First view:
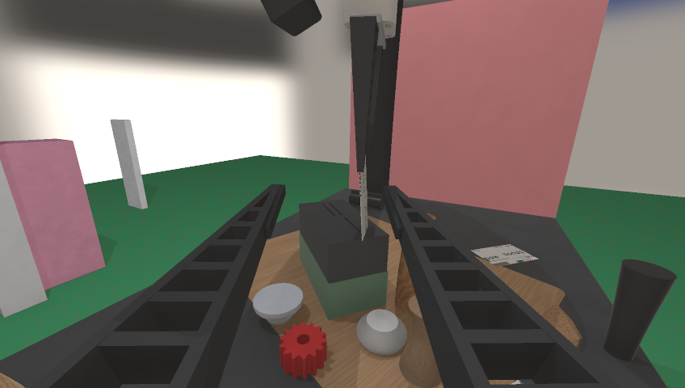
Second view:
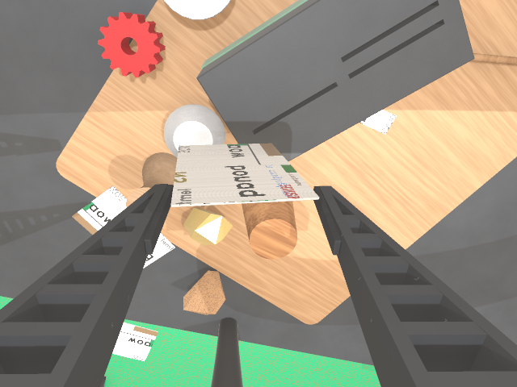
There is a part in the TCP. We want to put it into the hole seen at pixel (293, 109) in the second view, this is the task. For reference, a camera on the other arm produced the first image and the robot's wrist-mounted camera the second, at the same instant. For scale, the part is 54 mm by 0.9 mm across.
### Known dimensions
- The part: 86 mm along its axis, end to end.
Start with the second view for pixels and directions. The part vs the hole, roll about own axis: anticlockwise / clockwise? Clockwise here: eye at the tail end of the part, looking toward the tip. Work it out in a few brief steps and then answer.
Across its tip, its midline runs from (181, 146) to (269, 143)
Matched to the hole, that would run from (189, 168) to (263, 121)
So it's rolled about 32° clockwise
Answer: Clockwise

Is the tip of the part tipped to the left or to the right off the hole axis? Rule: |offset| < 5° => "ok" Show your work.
Tip at (226, 145)
50 mm back along its center line: (236, 171)
If it were straight, that would be at (223, 180)
The difference has a component of 14.2 px to the right
At about 2.19 px/mm, that's 14.2 / 2.19 = 6.5 mm
Its tail end leans asin(6.5 / 50) = 7° that way, so its tip points to the left
Answer: Left

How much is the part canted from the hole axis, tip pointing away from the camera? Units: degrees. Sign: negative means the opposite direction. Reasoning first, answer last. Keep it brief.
If it were straight, the part would be seen about 19° from end-on
It's seen about 15° from end-on
Its tail end leans 19 - 15 = 4° nearer to the camera, so its tip points further from the camera
Answer: 4

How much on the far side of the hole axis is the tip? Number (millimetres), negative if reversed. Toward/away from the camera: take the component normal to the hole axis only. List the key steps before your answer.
The second view: tip at (226, 145), hole at (293, 109)
The first view: tip at (365, 232), hole at (352, 224)
Let g be the gap along the axis, d the offset away from the second view's camera, and s the offset to the right in the second view
s ≈ -43.2 mm
In the second view it looks -5.1 mm out along the axis: 0.27 g + 0.89 d + 0.36 s = -5.1
In the first view it looks -7.7 mm out along the axis: 0.92 g + 0.04 d + 0.38 s = -7.7
Solving: g = 9.1 mm, d = 9.0 mm
Answer: 9.0
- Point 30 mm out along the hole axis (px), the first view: (353, 201)
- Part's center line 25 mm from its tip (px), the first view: (364, 209)
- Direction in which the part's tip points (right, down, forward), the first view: [0.05, 0.99, 0.15]
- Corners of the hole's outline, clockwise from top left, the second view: (251, 131), (336, 81), (338, 85), (254, 134)
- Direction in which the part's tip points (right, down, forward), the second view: [-0.16, -0.37, 0.91]
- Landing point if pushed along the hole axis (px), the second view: (226, 140)
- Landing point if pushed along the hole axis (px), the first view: (364, 240)
